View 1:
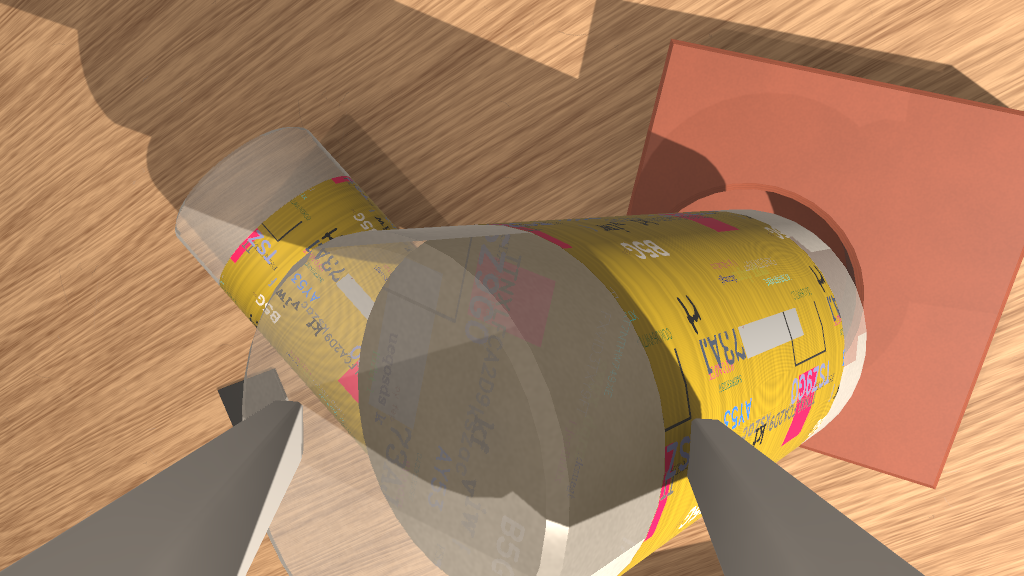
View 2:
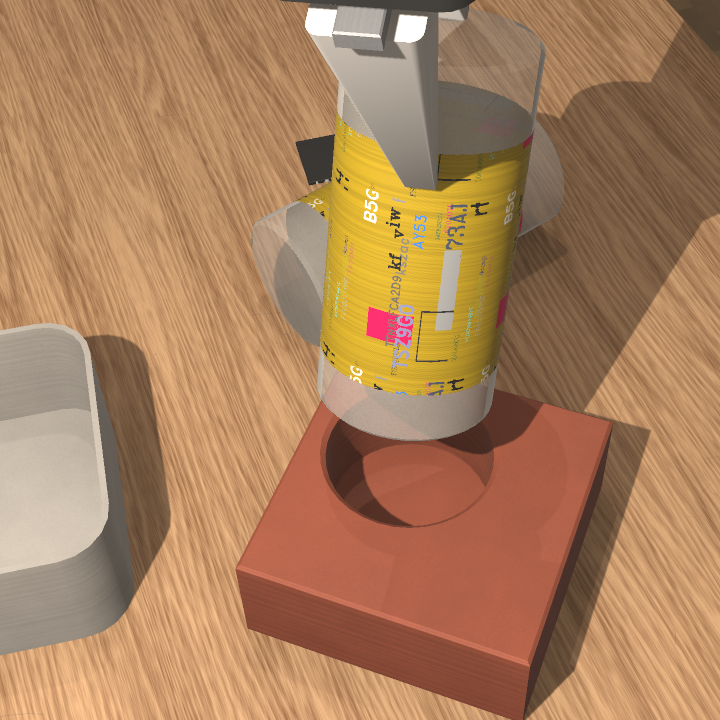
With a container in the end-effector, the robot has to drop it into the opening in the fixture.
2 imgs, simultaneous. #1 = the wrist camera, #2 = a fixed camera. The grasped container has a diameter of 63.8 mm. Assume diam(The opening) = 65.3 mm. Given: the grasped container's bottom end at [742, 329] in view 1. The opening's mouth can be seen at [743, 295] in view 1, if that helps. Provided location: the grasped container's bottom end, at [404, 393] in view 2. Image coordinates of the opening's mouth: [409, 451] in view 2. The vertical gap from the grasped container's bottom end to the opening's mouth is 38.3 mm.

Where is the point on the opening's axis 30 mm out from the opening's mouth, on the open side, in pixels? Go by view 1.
[738, 316]
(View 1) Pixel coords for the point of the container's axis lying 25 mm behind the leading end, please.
[702, 343]
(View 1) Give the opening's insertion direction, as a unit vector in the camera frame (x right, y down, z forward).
[0.30, -0.18, 0.94]
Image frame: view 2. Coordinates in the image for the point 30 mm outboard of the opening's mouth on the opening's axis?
[409, 404]
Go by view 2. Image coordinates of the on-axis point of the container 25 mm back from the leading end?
[410, 334]
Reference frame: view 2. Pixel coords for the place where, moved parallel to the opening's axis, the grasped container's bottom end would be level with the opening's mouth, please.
[405, 454]
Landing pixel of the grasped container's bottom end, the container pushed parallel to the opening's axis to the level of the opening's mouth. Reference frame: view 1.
[748, 300]
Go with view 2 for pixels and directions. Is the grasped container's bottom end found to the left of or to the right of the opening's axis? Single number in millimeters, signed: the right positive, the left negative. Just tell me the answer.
-1.7
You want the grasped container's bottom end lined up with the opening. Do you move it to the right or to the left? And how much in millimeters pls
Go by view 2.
1.7 mm right
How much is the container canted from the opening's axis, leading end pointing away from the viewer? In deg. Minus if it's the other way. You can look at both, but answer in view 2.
-19.3
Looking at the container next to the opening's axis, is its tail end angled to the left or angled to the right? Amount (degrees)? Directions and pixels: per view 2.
6.1° right
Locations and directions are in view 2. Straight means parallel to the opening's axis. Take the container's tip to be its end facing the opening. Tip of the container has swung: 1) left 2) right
1
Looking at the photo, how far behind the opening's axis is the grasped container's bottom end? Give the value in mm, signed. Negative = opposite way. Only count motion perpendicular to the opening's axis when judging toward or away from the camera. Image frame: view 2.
-1.3
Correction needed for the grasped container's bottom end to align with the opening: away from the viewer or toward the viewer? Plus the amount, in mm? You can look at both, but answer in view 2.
1.3 mm away
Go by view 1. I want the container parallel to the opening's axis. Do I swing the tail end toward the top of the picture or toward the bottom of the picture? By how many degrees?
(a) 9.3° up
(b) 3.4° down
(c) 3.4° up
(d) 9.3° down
b
